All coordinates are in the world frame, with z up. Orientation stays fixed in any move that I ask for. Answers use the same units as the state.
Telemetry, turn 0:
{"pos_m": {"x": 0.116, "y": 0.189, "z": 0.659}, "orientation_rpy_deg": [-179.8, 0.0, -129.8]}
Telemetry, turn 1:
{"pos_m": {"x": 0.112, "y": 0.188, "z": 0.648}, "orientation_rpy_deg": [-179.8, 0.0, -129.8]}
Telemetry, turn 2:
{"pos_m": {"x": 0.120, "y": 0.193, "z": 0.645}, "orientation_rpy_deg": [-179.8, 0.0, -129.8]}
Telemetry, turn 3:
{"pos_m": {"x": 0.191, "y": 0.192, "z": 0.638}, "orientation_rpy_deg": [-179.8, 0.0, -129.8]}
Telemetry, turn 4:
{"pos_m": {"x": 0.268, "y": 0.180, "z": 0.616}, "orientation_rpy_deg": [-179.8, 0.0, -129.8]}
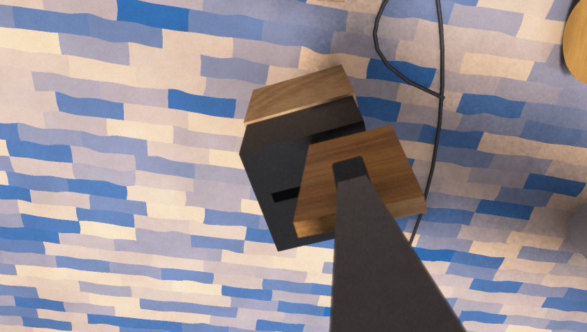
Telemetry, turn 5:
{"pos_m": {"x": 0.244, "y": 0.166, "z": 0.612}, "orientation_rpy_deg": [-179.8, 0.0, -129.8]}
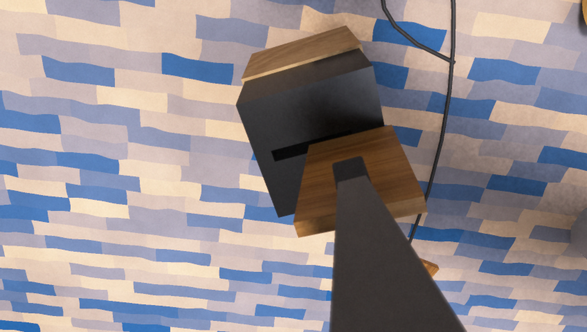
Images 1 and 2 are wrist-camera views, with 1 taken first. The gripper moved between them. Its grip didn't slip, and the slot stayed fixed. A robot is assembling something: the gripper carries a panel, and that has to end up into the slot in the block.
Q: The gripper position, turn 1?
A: {"x": 0.112, "y": 0.188, "z": 0.648}
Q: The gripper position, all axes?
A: {"x": 0.244, "y": 0.166, "z": 0.612}
